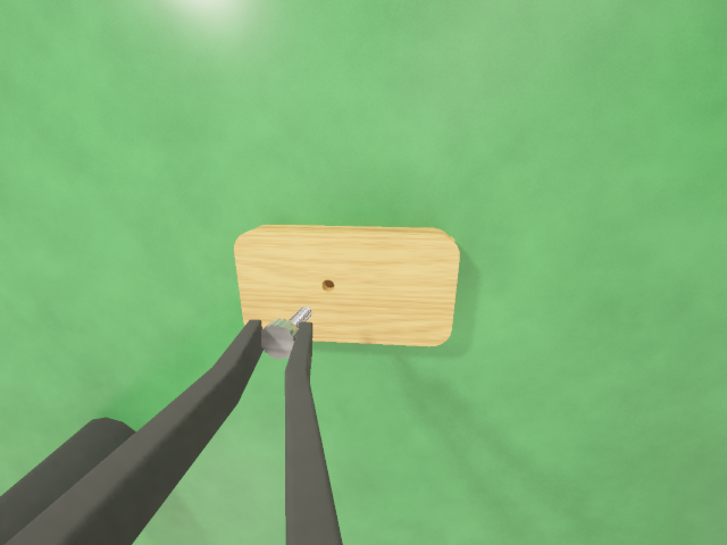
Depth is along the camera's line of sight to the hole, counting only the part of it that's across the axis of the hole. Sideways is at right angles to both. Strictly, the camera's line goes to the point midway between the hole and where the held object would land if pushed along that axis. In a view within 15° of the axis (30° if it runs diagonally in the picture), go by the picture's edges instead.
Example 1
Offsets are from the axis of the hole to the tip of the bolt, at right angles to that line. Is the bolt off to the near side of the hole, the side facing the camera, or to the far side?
far

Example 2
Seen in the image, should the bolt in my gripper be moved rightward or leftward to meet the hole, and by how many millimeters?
Rightward, 3.0 mm

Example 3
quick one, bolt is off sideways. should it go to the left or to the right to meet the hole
to the right

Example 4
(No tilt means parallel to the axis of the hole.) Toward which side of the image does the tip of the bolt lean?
Right
